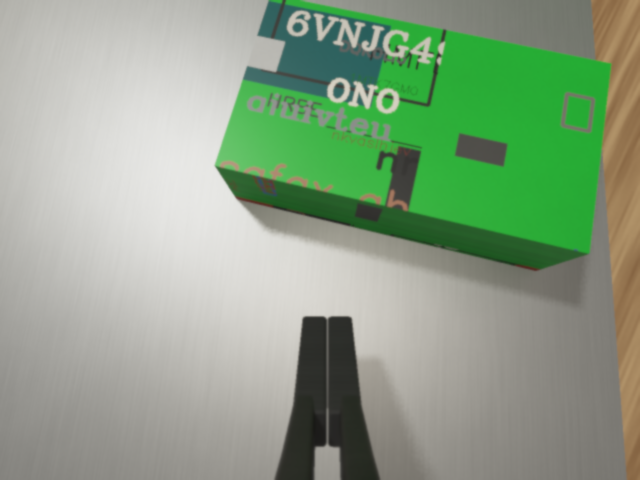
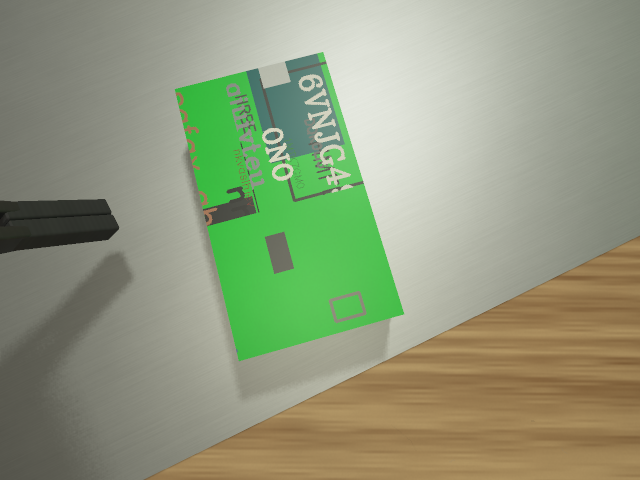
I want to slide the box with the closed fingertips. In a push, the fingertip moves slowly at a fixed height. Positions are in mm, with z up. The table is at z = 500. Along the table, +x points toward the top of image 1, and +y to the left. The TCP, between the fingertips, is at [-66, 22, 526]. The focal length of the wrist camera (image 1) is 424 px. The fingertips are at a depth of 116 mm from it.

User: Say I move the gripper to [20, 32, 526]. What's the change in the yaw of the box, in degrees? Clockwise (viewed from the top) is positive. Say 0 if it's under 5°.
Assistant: 39

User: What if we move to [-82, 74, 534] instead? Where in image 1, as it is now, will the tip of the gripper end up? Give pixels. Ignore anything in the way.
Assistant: [116, 394]

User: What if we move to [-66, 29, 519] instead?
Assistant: [302, 330]

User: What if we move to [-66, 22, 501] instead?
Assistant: [327, 331]
